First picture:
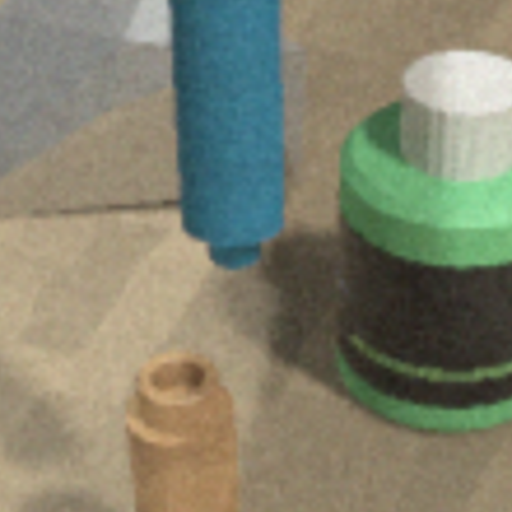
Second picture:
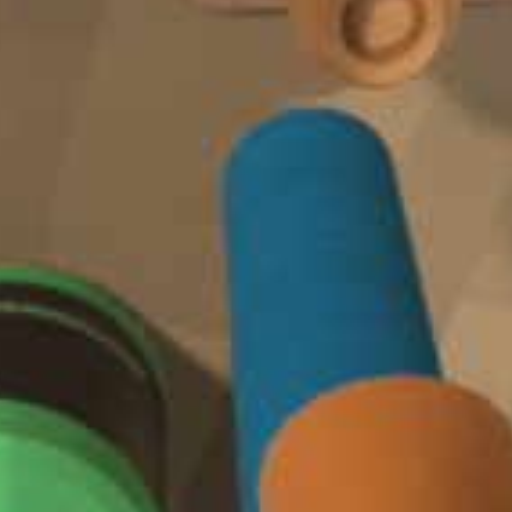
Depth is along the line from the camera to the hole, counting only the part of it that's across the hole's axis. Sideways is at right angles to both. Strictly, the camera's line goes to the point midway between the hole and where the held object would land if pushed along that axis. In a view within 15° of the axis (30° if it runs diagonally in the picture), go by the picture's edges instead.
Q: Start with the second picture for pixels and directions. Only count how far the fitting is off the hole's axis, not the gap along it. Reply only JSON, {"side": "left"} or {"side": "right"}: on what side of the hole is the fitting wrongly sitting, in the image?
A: {"side": "left"}
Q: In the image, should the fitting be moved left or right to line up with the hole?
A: Right
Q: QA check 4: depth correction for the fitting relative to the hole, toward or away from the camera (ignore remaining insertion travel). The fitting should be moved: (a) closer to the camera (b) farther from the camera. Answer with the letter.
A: a
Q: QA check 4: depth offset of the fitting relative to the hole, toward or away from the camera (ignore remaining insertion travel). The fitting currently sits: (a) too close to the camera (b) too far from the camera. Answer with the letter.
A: b
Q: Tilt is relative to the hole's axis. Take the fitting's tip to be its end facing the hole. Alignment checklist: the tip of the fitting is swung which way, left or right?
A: right
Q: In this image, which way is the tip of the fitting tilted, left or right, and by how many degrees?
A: Right, 3 degrees
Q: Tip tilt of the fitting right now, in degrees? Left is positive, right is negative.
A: -3°
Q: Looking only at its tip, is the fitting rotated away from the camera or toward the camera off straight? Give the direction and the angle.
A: Toward the camera, 8°
